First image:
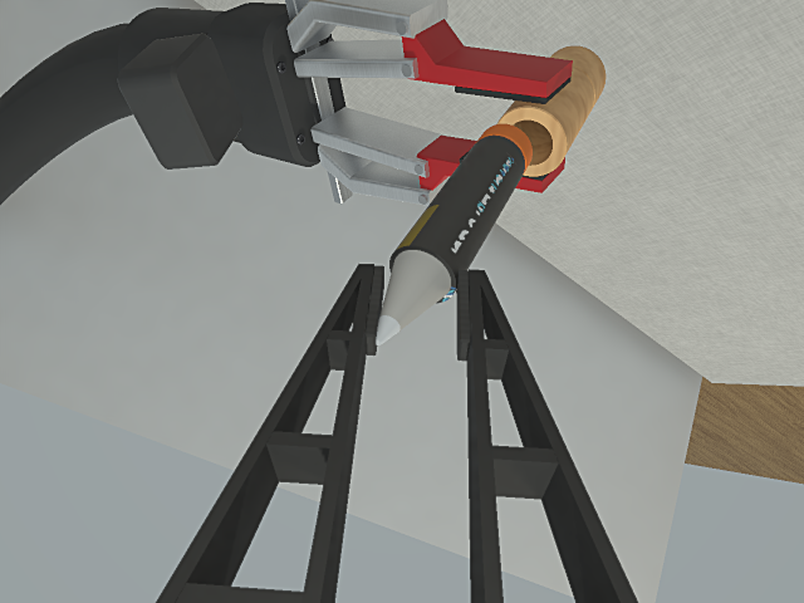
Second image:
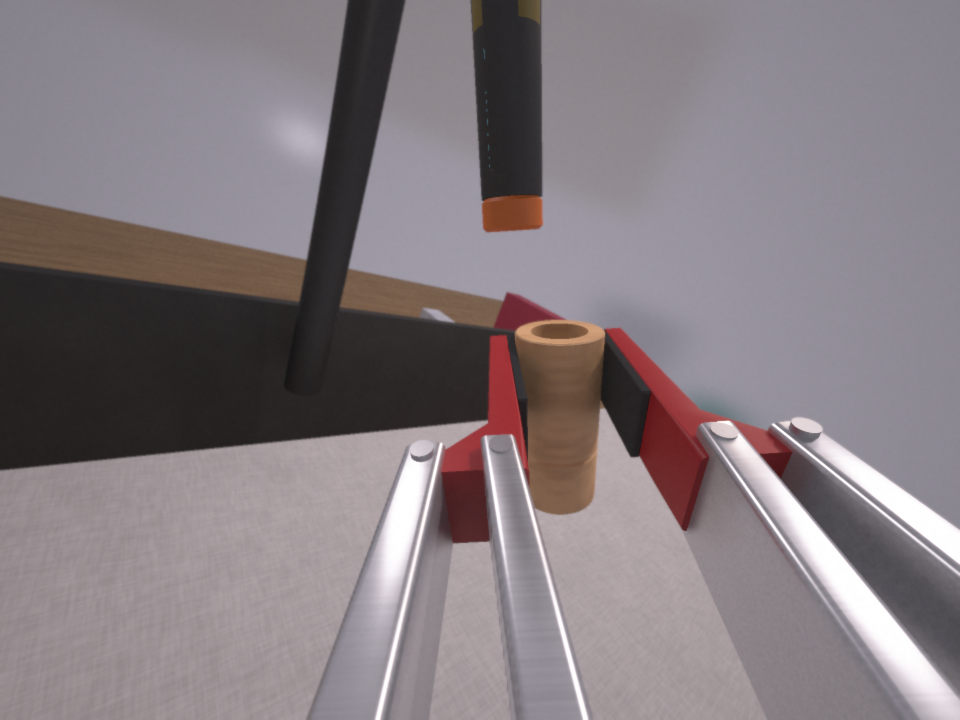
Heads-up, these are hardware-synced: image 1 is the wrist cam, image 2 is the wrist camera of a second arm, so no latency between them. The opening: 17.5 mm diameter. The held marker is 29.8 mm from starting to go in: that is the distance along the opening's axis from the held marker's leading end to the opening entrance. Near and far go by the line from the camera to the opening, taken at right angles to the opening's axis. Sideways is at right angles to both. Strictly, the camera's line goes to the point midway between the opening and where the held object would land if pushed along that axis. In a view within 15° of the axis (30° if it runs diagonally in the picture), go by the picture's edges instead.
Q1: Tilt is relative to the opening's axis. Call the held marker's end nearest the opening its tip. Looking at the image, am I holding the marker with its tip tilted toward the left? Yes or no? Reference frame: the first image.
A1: Yes
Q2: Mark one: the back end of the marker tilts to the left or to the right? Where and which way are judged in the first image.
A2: right
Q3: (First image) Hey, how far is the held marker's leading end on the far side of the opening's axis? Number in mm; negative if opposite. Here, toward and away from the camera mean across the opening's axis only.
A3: -12.6
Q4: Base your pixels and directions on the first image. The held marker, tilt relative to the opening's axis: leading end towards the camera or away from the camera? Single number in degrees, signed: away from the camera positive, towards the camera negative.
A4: 1
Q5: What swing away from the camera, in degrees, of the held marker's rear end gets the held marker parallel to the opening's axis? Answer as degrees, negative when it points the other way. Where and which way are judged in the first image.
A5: 1
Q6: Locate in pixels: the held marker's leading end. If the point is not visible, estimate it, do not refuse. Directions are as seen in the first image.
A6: (506, 148)
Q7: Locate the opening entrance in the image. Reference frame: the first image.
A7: (528, 143)
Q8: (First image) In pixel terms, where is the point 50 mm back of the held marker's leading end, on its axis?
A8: (443, 243)
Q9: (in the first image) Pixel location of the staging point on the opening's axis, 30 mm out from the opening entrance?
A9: (499, 186)
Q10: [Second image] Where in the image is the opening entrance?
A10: (559, 330)
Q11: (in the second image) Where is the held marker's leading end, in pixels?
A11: (512, 230)
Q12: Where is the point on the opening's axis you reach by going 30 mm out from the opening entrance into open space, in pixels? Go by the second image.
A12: (561, 227)
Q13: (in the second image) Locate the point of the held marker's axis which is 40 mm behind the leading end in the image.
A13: (507, 62)
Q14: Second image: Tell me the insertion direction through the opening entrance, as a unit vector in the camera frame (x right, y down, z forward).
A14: [0.06, 0.94, 0.35]
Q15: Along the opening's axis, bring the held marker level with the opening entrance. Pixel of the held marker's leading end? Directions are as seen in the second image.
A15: (515, 330)
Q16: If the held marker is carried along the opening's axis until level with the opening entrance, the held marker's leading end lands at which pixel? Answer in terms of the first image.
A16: (536, 107)
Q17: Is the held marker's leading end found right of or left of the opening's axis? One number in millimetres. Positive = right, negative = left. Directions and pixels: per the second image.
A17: -13.5
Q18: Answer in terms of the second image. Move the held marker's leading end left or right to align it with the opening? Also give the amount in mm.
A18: Right, 13.5 mm
